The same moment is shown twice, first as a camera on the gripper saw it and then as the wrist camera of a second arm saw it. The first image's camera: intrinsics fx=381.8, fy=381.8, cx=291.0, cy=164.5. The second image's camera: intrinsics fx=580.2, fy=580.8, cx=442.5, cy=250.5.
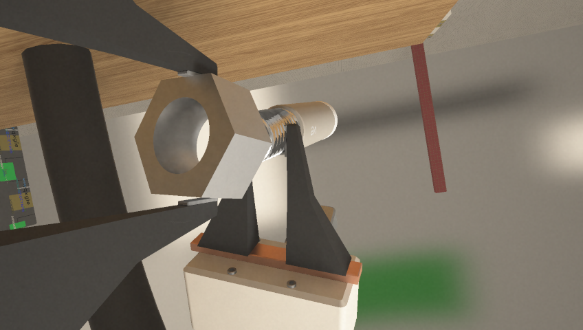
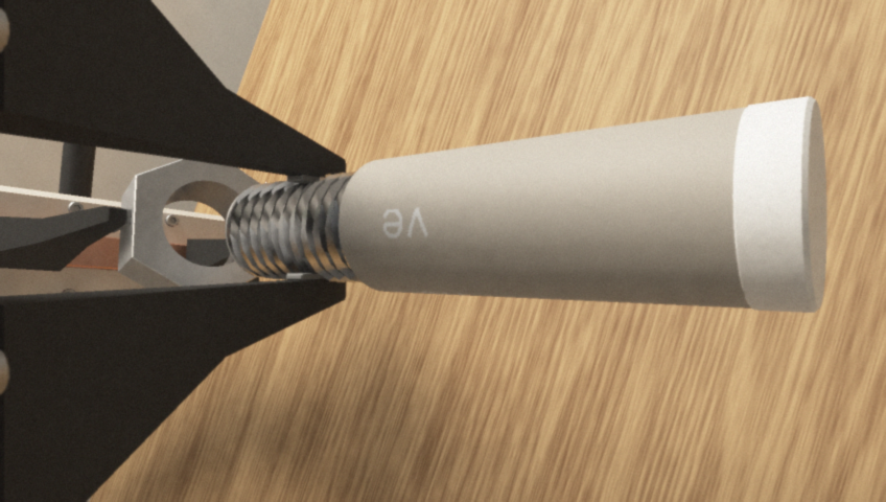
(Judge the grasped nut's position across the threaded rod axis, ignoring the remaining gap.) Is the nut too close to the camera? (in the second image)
No.
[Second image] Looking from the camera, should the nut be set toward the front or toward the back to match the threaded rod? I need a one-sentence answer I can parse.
It should be set toward the front.
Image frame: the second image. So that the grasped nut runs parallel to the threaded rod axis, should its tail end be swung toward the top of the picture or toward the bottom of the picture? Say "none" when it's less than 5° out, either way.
Up
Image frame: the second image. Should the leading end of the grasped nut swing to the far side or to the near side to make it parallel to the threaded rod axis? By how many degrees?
14° to the far side
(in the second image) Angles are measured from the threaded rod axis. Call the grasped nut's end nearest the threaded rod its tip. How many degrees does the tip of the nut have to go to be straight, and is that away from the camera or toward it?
14°, away from the camera
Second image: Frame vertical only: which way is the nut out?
Toward the top
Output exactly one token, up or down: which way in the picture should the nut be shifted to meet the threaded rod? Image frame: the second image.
down
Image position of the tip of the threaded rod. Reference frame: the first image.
(246, 139)
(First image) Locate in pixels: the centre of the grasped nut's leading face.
(221, 144)
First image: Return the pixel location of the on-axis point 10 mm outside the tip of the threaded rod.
(236, 142)
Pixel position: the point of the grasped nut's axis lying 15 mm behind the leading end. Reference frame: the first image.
(192, 138)
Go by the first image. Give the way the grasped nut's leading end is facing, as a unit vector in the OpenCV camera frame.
[0.50, 0.10, 0.86]
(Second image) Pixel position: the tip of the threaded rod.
(265, 231)
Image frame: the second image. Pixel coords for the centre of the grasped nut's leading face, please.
(210, 223)
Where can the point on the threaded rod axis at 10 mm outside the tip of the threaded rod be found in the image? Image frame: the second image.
(241, 232)
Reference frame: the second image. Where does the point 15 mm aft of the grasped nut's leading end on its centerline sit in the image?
(195, 235)
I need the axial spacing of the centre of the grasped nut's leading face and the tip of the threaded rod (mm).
27.2
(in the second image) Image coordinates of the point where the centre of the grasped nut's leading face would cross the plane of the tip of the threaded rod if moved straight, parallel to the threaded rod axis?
(270, 219)
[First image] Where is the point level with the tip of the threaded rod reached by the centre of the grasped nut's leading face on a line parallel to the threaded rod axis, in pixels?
(253, 136)
